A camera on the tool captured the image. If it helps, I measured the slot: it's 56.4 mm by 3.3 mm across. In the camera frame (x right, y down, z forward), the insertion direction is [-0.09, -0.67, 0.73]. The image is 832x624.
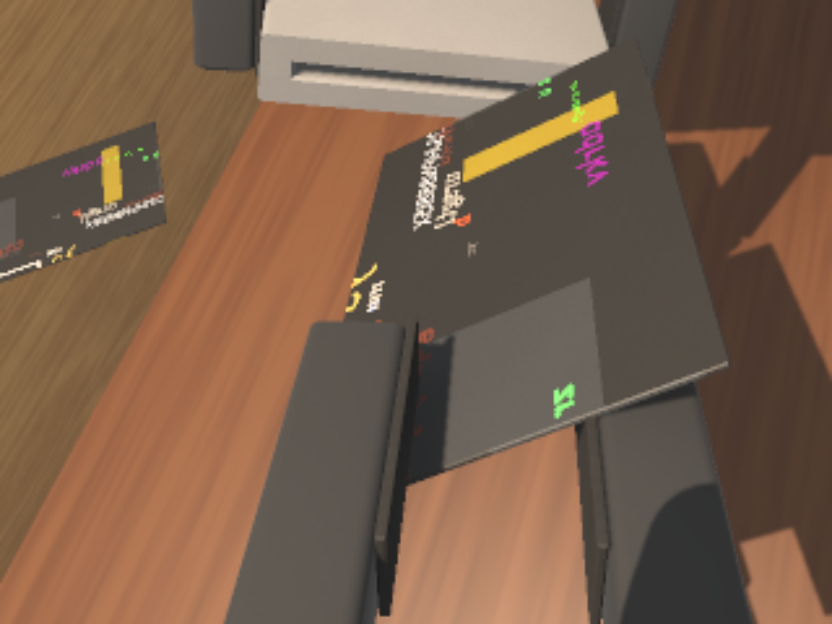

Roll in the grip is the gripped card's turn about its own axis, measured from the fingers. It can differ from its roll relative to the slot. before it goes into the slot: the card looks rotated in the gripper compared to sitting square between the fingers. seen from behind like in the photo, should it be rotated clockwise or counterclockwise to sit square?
clockwise
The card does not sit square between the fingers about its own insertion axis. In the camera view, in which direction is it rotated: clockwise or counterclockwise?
Counterclockwise
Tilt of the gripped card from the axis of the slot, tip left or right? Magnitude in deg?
right, 6 degrees
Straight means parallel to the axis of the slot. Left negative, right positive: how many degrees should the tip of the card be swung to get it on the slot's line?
-6°
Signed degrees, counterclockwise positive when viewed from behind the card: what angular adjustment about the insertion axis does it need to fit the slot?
-40
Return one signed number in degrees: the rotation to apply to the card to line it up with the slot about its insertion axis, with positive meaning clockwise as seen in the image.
40
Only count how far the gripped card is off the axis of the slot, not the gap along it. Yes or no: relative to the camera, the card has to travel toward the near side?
No
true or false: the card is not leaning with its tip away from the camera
false
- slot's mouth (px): (439, 84)
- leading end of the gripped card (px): (506, 99)
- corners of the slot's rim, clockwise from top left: (295, 64), (577, 91), (573, 103), (294, 77)
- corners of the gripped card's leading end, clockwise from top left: (390, 151), (628, 39), (630, 43), (392, 155)
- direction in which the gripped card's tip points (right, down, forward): [0.03, -0.46, 0.89]
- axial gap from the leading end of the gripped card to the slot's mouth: 8.5 mm
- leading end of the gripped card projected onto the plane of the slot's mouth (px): (501, 70)
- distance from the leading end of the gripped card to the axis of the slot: 12.7 mm
